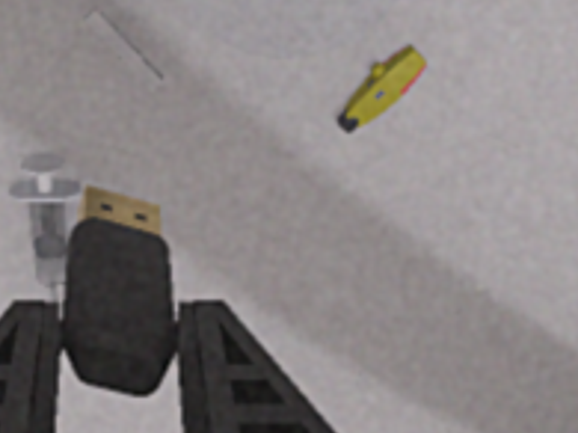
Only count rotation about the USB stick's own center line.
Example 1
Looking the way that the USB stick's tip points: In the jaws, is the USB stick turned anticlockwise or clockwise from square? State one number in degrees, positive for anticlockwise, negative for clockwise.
-18

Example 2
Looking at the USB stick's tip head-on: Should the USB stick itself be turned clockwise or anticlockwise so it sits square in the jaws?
Clockwise
